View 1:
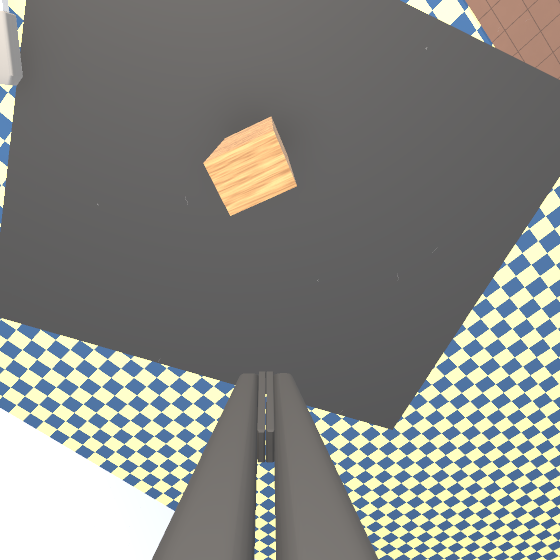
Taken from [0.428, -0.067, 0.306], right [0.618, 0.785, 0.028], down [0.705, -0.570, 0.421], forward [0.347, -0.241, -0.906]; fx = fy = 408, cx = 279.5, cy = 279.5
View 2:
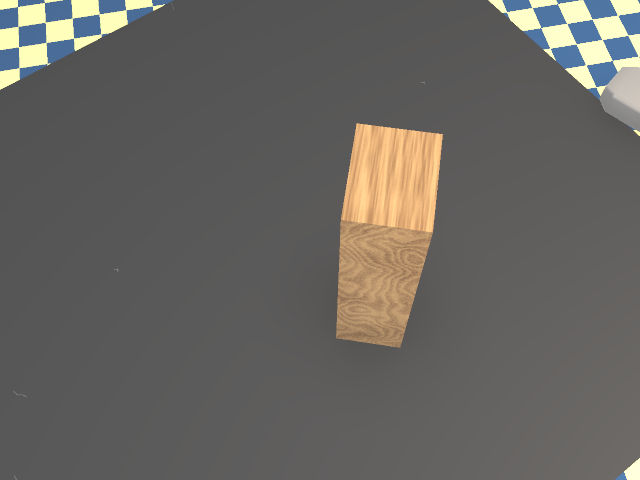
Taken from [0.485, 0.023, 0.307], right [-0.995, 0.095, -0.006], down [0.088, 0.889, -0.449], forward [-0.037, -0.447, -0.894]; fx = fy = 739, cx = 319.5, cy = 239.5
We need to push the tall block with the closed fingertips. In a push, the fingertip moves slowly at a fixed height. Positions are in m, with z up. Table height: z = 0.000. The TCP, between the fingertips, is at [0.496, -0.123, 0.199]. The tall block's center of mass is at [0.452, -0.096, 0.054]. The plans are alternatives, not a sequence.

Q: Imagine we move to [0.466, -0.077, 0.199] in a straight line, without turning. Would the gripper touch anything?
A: No.

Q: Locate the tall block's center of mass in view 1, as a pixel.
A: [254, 157]

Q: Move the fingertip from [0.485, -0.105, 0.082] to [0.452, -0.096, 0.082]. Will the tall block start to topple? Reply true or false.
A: true

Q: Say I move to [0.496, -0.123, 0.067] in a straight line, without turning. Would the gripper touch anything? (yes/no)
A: no

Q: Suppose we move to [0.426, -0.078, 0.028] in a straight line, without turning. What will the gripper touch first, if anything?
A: The tall block
